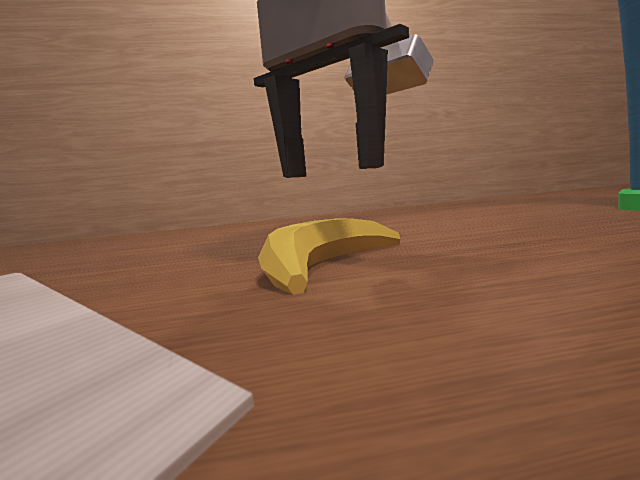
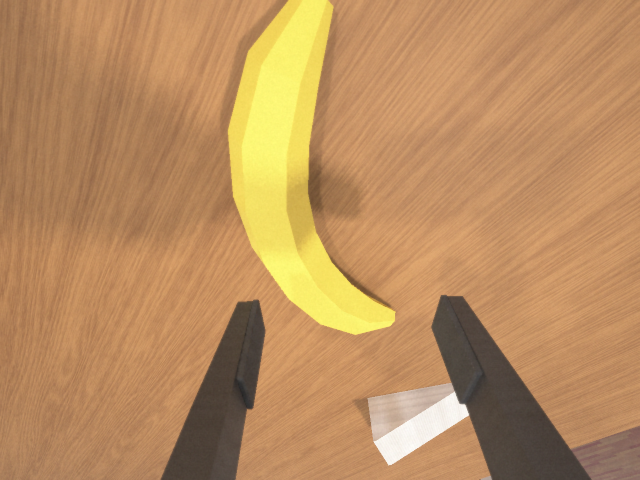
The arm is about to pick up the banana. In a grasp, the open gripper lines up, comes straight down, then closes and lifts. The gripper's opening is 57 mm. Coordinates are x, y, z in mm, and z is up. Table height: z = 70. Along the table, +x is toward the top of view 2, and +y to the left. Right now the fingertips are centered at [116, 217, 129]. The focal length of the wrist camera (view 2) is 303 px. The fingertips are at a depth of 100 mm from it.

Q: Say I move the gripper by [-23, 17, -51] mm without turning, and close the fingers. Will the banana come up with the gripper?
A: Yes

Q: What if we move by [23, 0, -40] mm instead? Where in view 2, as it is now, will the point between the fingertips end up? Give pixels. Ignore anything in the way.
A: [343, 192]
